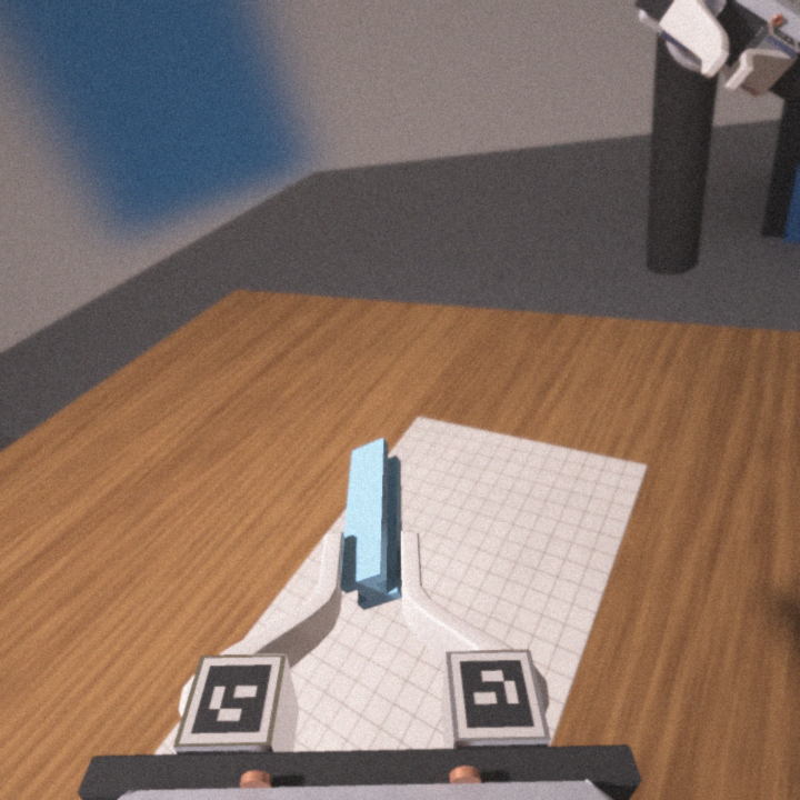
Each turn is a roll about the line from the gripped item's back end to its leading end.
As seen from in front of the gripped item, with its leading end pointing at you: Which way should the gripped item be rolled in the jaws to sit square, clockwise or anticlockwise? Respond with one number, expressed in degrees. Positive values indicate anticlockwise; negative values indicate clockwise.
+29
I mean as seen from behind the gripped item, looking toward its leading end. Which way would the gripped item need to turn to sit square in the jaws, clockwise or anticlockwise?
Clockwise
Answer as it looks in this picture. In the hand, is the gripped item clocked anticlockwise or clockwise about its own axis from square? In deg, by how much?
29° anticlockwise
